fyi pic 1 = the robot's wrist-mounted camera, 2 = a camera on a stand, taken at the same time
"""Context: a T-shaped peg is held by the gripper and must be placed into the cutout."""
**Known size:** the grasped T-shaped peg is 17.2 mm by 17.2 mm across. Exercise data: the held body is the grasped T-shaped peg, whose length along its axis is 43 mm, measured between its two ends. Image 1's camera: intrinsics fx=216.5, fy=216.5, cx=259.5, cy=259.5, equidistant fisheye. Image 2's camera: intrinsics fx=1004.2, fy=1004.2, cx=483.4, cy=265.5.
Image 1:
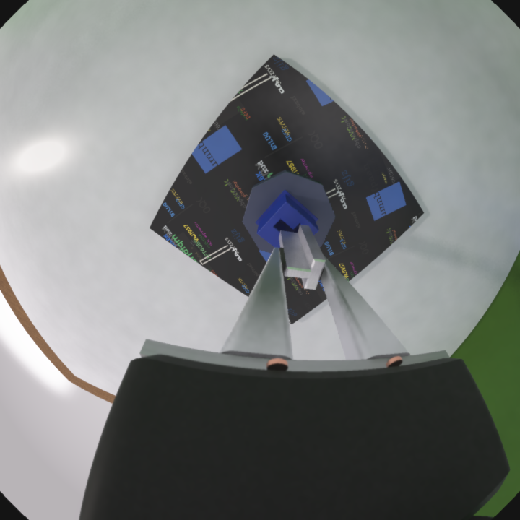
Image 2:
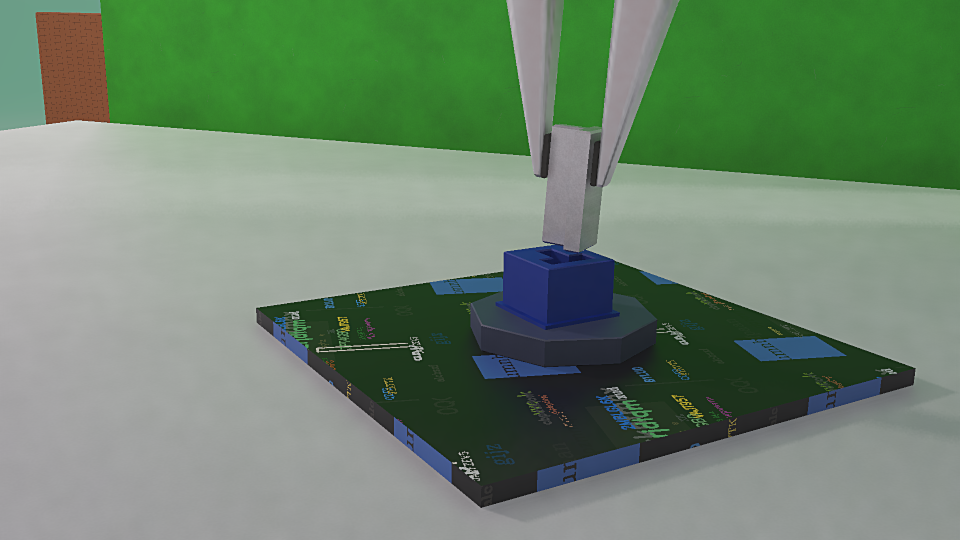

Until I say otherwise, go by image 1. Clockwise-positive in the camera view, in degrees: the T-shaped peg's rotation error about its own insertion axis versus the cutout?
-31°

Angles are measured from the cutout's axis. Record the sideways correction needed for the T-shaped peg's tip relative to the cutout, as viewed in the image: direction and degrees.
Right, 3°

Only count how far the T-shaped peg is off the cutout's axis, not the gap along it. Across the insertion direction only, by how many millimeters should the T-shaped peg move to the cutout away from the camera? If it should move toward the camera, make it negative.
-1.2 mm

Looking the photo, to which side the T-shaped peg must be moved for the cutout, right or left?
Left

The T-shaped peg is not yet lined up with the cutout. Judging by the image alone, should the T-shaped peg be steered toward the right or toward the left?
Toward the left
